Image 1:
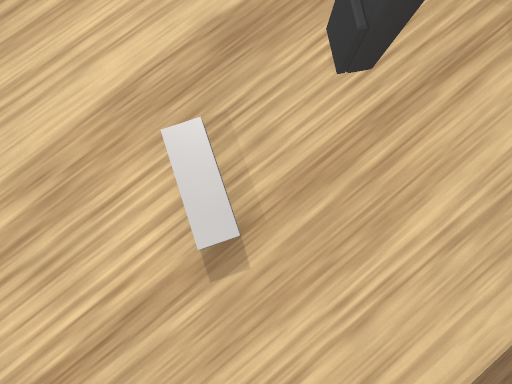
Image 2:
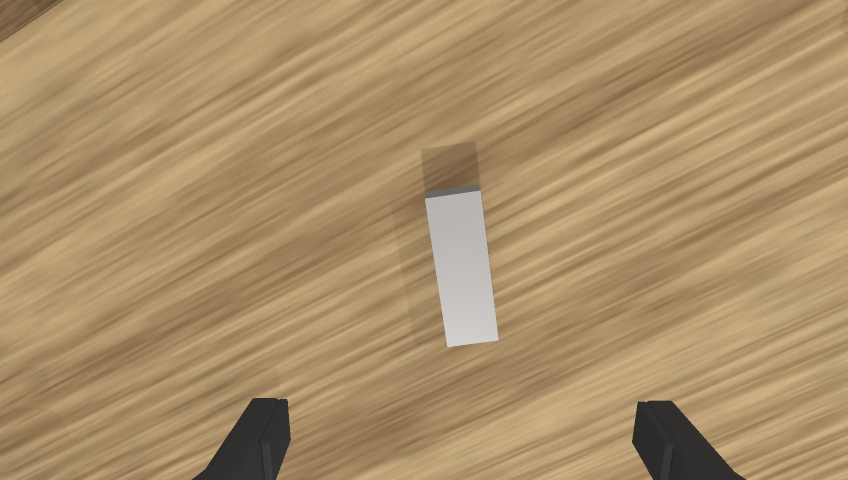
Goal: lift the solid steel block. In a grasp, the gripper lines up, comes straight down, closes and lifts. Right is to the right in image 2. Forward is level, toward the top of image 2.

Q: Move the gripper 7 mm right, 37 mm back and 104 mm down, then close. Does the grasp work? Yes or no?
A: No

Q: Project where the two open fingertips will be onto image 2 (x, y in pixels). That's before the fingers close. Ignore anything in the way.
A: [364, 350] and [557, 352]
